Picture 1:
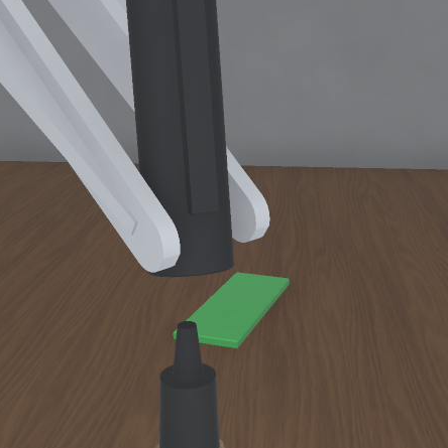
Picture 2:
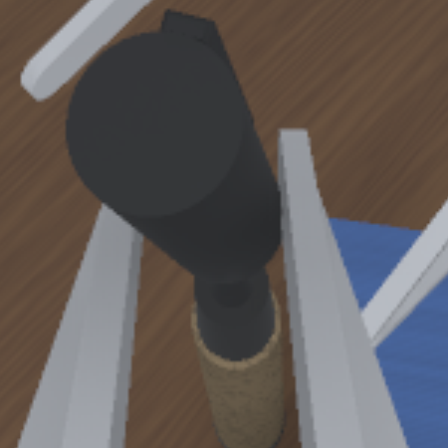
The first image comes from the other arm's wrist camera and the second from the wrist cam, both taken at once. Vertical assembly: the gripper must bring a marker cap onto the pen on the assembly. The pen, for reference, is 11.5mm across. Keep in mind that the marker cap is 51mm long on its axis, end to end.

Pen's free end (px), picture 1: (186, 324)
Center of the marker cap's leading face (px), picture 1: (191, 269)
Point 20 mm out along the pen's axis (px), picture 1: (184, 219)
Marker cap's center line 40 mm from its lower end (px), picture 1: (174, 38)
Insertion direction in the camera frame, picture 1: [-0.02, 0.96, 0.28]
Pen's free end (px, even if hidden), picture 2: (228, 260)
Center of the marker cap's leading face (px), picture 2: (224, 216)
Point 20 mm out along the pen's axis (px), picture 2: (220, 203)
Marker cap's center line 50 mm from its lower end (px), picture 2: (155, 122)
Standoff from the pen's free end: 11.2 mm
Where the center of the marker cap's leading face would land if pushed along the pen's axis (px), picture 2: (228, 247)
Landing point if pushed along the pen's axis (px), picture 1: (192, 327)
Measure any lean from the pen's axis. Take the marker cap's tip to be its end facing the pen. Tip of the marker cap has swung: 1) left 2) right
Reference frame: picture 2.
2
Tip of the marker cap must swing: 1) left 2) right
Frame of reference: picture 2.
1
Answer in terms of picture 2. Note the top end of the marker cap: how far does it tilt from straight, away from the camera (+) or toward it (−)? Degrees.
-10°
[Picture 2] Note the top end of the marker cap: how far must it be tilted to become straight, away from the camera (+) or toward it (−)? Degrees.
10°
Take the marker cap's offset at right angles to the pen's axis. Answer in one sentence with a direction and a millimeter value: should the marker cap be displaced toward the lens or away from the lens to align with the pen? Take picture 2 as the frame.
It should be displaced 1.7 mm toward the lens.
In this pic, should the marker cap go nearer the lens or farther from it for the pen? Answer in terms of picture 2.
Nearer
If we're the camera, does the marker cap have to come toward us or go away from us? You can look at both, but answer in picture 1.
away from us
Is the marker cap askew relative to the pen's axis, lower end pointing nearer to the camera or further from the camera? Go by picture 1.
Nearer
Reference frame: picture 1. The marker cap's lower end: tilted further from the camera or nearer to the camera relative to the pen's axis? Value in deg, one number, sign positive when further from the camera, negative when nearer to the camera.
-11
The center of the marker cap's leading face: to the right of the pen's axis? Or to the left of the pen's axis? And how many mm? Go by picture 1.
Right, 1.0 mm
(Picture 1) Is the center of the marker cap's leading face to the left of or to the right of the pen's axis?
Right
